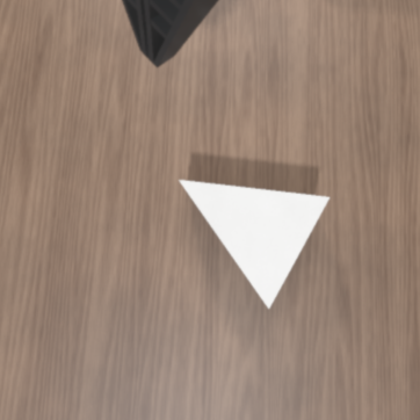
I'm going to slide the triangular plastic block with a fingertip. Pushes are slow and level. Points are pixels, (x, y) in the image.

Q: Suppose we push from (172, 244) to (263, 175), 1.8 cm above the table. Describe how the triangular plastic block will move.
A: It slides, and turns clockwise by about 65° (seen from above).
